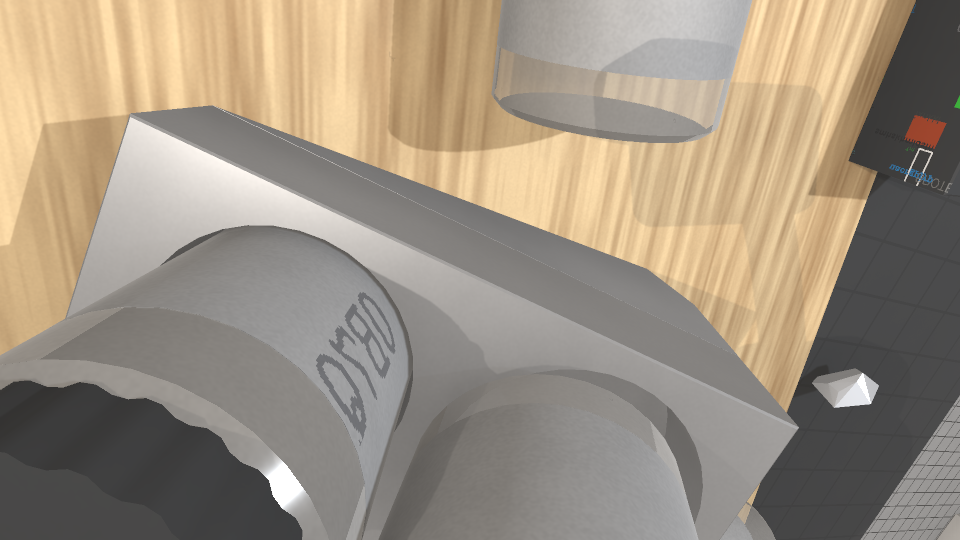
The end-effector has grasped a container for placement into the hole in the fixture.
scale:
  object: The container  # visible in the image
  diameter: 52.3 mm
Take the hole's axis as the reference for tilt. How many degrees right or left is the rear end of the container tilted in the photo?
6° left.
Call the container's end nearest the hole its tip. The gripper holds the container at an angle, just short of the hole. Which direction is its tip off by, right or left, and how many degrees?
Right, 6 degrees
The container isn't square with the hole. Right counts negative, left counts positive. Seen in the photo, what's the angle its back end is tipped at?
6°
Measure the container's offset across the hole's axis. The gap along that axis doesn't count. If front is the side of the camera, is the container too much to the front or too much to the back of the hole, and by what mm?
Too much to the front, 3.6 mm.
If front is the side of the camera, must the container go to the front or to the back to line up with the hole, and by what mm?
To the back, 3.6 mm.
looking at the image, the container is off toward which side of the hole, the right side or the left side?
the left side
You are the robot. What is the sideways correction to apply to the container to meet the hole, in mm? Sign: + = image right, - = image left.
+4.4 mm
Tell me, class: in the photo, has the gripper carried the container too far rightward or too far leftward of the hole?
It has carried it too far leftward.
